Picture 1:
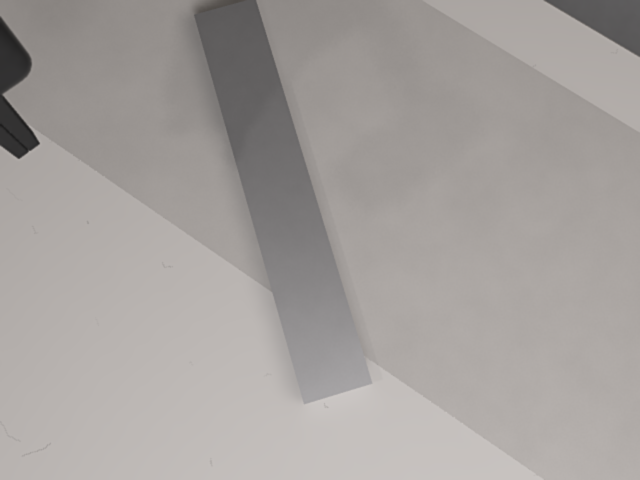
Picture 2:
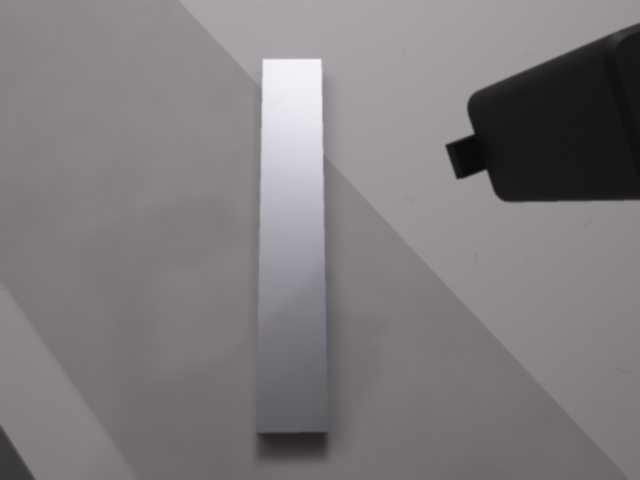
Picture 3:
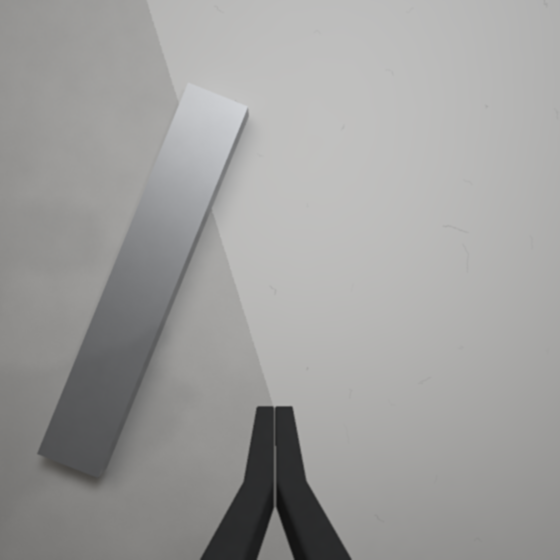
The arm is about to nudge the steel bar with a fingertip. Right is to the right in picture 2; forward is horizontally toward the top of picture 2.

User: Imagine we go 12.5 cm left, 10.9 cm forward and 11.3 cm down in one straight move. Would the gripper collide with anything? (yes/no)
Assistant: no
